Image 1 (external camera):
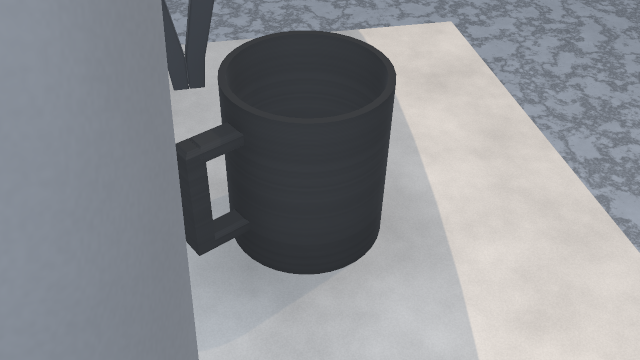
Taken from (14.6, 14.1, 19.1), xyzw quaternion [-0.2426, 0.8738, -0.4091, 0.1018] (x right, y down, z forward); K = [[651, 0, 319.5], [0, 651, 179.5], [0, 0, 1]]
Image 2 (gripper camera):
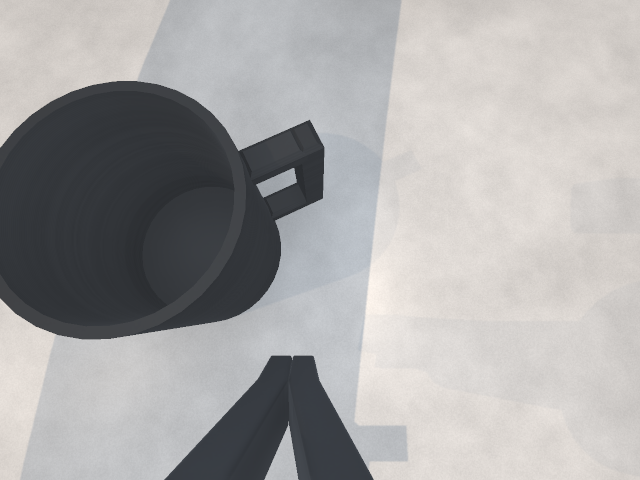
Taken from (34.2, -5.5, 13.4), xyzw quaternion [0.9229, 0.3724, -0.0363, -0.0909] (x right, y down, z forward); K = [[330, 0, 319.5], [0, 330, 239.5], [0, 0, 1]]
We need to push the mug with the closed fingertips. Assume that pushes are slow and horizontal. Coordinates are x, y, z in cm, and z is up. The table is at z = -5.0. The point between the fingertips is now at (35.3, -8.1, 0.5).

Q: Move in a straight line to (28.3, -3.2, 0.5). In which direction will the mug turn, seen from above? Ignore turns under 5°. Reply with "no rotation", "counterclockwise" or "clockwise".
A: counterclockwise
